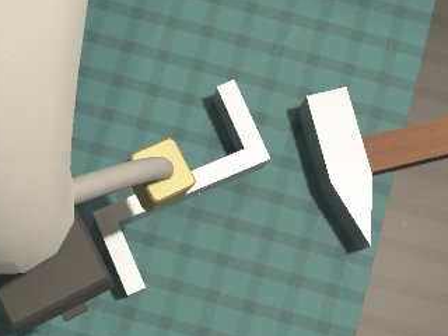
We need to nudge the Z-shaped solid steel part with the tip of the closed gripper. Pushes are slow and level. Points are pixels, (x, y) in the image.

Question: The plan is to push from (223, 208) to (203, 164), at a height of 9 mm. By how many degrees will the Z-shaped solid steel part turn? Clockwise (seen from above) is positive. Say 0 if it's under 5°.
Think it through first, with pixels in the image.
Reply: In the image, it goes mostly up.
The center of mass is at (180, 189).
The push's line passes right of the center of mass.
Pushing up, right of the center of mass, turns it counterclockwise.
Answer: -15
